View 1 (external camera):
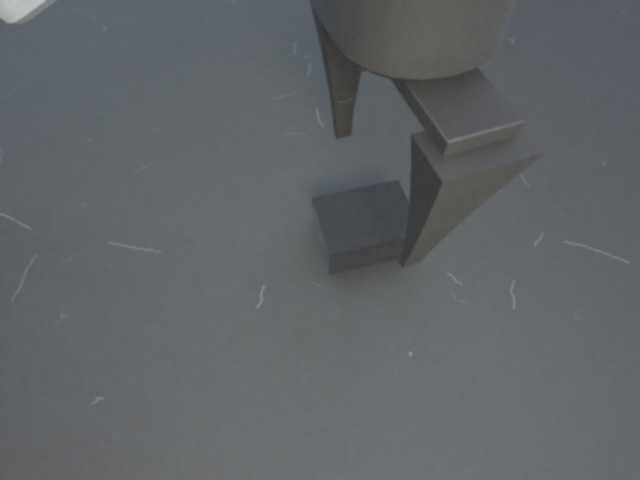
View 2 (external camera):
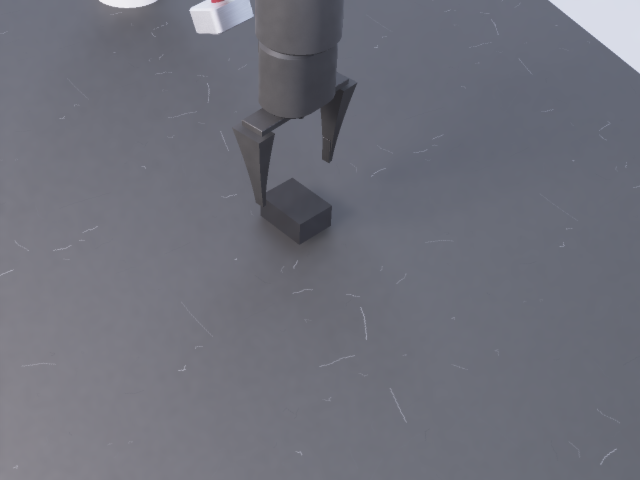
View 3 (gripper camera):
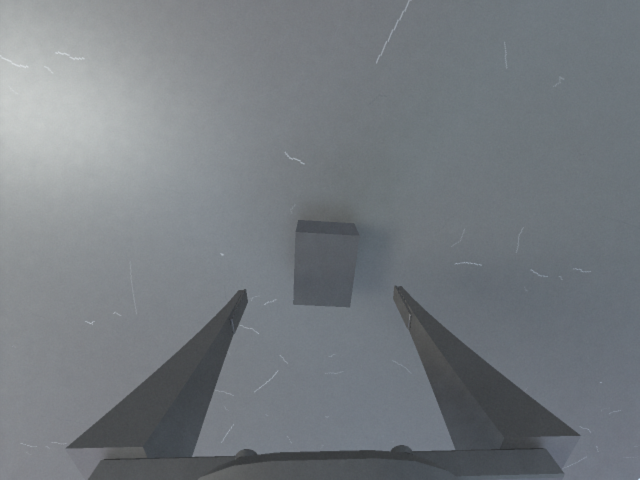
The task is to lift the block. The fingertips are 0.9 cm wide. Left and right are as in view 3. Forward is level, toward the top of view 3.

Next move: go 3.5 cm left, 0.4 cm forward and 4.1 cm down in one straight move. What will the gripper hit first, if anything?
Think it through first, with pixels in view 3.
Path of the gripper's tip: (320, 293) to (271, 257)
Height above the table: 5.0 cm to 0.9 cm
After 3.4 cm, a finger hits the block at (352, 262).
Answer: The block
